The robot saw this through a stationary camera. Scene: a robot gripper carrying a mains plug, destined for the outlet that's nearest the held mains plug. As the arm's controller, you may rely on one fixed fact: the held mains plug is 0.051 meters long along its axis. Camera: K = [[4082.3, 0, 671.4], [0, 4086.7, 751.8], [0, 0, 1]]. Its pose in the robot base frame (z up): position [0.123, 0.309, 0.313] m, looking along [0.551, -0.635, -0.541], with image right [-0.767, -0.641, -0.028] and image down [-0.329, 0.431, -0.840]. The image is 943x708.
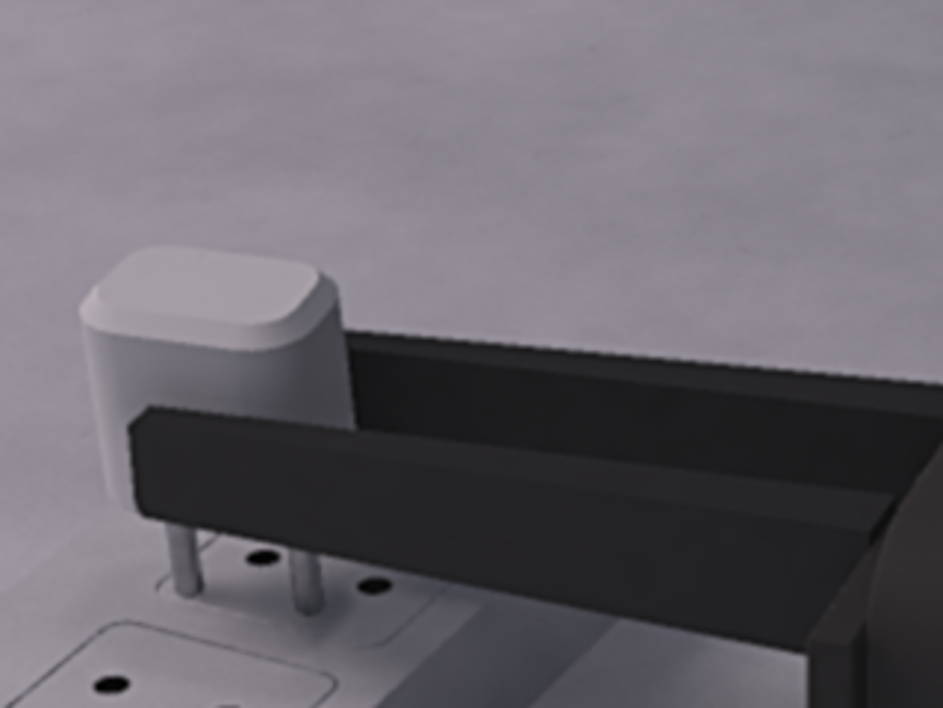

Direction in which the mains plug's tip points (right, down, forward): [0.05, 0.82, 0.57]
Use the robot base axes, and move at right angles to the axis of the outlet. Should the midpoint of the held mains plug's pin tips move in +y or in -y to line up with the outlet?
-y
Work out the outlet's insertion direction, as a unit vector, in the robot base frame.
[0.00, 0.00, -1.00]
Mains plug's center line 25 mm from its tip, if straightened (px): (234, 446)
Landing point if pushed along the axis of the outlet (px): (250, 602)
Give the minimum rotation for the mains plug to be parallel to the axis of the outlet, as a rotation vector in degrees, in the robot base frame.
[3, 0, 0]
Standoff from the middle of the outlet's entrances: 0 mm
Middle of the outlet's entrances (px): (318, 571)
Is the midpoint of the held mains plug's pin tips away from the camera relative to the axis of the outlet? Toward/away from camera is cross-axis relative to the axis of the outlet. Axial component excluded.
No
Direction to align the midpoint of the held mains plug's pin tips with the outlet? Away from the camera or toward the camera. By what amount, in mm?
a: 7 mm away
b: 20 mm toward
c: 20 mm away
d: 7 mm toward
a
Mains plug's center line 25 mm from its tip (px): (229, 450)
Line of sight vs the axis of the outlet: 60°
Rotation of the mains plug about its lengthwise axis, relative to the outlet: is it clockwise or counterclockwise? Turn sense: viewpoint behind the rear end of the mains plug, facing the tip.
Counterclockwise
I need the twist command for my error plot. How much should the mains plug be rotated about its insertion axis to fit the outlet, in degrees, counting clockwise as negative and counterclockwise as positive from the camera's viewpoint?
-8°
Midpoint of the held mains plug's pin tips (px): (250, 600)
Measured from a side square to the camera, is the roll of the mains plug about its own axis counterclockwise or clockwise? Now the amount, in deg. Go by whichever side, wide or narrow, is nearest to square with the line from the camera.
29° clockwise
